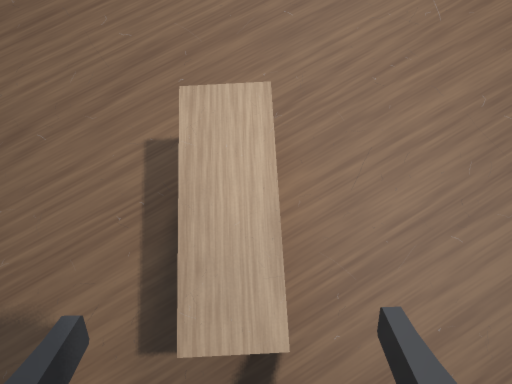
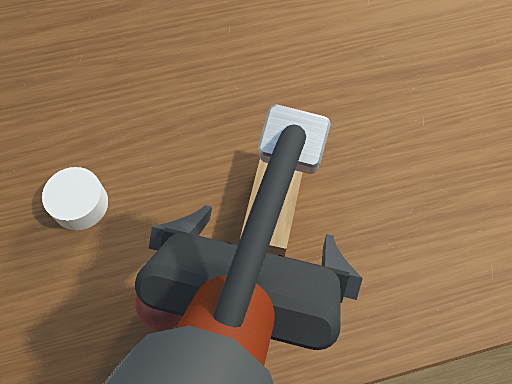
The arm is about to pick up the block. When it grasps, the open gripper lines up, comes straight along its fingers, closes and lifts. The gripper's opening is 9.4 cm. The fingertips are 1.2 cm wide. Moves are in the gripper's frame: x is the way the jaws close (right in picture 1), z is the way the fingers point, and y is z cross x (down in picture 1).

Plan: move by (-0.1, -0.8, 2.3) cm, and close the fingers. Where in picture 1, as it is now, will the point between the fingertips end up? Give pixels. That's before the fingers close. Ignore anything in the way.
(232, 260)

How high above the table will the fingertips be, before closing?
5.4 cm

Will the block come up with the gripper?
Yes

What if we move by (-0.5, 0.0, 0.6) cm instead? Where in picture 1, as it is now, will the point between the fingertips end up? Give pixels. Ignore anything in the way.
(217, 311)

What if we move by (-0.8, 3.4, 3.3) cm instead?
(221, 327)

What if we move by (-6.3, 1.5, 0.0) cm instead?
(50, 362)

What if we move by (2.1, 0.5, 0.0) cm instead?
(297, 334)

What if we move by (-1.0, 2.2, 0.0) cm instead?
(207, 373)

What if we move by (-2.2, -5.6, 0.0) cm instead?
(136, 158)

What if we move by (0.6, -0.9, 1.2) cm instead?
(250, 277)
